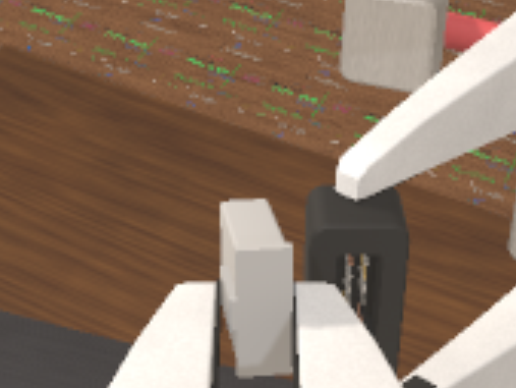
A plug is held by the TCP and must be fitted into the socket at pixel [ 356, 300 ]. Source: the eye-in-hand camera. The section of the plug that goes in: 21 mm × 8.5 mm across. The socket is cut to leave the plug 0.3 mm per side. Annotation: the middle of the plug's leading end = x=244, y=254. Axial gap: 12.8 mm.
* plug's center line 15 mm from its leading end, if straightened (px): x=243, y=302
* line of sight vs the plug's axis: 25°
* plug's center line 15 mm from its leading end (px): x=256, y=290
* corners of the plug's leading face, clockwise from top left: x=219, y=200, x=268, y=197, x=268, y=305, x=222, y=308
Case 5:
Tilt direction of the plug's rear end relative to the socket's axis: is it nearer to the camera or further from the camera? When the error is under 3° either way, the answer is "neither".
nearer
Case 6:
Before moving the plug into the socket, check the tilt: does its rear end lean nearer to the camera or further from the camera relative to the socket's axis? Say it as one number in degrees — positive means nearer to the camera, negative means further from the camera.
8
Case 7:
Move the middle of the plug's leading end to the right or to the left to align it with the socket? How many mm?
right, 20.4 mm
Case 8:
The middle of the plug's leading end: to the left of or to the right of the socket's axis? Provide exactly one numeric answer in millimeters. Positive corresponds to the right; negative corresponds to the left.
-20.4
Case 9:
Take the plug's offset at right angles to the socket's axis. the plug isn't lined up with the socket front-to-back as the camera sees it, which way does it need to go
back, away from the camera
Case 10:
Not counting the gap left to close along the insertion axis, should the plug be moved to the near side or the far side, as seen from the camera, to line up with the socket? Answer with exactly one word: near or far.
far
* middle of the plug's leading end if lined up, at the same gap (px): x=362, y=339
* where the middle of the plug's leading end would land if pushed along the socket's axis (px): x=245, y=217
